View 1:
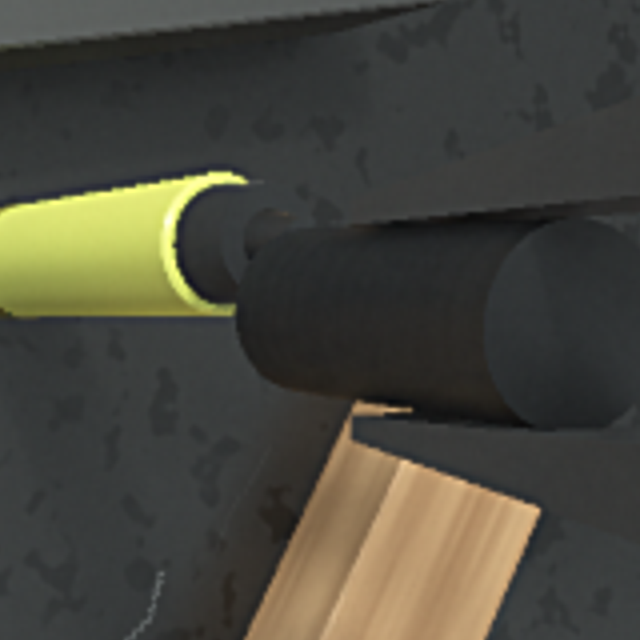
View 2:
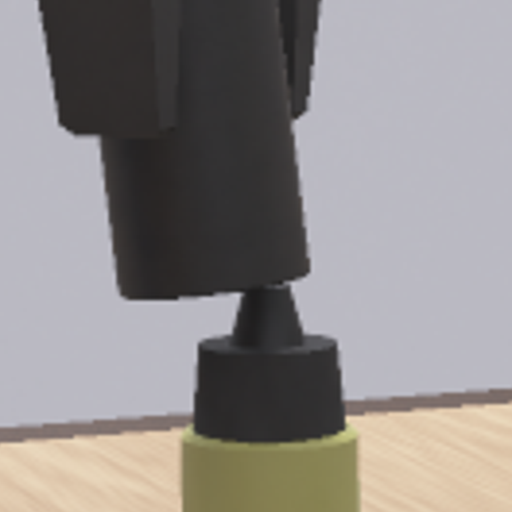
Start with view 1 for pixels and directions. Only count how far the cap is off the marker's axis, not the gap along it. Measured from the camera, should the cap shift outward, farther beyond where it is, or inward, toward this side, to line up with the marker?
Outward
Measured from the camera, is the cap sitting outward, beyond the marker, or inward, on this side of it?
Inward
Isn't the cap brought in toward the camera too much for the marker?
Yes
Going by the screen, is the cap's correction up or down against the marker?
The correction is up on the screen.
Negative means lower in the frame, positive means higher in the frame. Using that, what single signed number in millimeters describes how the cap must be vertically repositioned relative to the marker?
+8.3 mm
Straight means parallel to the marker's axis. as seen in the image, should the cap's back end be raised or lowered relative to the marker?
it should be raised.
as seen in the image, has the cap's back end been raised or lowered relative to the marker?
it's been lowered.
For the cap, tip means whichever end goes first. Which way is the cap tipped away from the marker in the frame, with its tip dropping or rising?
rising
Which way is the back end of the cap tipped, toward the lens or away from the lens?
Toward the lens
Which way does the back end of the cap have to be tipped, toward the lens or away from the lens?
Away from the lens
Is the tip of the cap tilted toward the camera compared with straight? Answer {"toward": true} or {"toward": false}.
{"toward": false}
